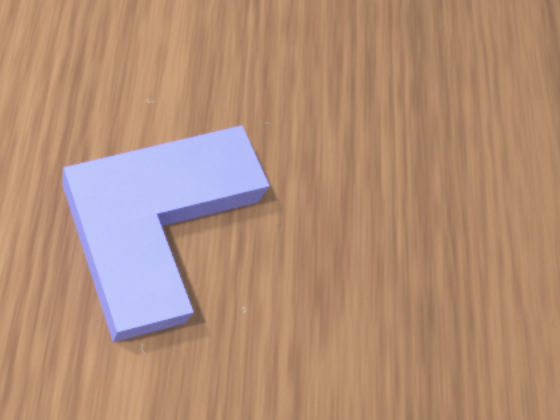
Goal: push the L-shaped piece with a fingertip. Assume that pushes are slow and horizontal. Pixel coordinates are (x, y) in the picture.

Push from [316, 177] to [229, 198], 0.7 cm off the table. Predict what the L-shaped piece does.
It slides along with almost no turn.
